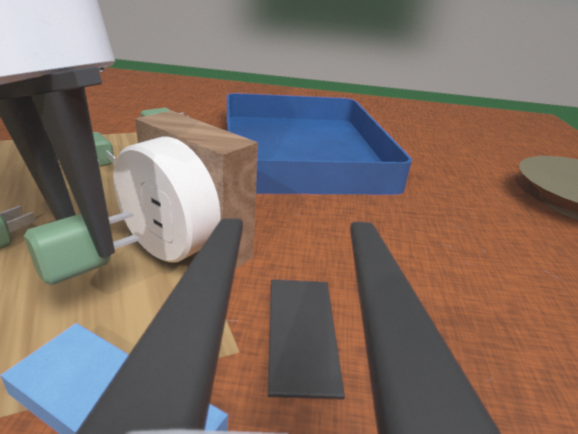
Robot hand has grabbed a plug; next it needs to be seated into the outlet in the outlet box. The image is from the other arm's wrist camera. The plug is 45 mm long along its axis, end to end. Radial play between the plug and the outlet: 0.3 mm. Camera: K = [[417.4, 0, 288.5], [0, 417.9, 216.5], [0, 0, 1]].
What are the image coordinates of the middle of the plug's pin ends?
(134, 225)
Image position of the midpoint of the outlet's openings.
(156, 213)
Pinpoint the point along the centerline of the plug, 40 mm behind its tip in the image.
(47, 254)
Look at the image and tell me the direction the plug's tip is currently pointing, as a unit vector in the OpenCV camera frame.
[0.73, -0.31, 0.60]
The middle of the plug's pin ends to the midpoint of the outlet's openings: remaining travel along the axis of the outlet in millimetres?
13 mm
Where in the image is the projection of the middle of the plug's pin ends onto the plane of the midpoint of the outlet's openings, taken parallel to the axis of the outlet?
(156, 215)
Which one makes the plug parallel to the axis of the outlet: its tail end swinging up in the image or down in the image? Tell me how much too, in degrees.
Down, 5°
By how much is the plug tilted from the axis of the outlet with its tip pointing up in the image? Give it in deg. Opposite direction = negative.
-5
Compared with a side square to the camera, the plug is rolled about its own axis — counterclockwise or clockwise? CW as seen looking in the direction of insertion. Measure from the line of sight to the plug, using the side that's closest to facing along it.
Clockwise
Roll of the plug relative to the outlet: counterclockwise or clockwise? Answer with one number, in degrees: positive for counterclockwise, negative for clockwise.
+16
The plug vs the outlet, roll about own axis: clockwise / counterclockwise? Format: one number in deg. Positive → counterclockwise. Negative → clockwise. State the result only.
+16
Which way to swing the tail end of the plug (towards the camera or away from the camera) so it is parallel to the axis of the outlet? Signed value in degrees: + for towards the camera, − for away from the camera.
+8
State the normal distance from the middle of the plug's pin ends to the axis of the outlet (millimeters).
2 mm
